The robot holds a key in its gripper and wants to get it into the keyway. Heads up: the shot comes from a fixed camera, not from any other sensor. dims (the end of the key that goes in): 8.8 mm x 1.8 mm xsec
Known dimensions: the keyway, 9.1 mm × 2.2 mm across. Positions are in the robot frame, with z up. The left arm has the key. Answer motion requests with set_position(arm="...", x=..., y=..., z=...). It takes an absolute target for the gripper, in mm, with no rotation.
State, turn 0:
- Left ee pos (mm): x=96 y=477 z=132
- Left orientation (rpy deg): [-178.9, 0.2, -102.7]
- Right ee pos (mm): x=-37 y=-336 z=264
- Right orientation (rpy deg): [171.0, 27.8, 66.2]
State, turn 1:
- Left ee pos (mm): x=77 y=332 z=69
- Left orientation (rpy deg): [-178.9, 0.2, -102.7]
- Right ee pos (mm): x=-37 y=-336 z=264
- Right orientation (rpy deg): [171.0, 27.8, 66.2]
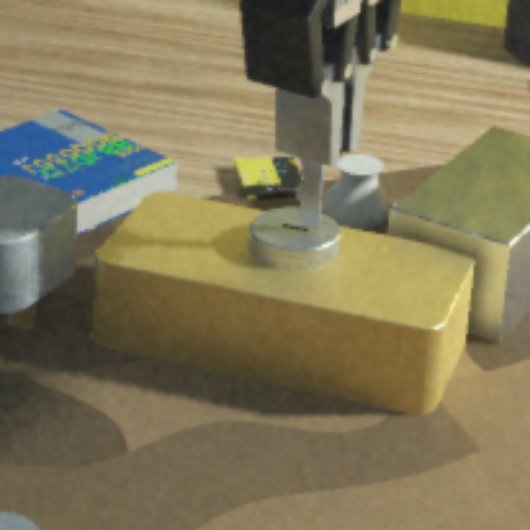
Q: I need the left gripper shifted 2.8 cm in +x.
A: set_position(arm="left", x=105, y=332, z=69)
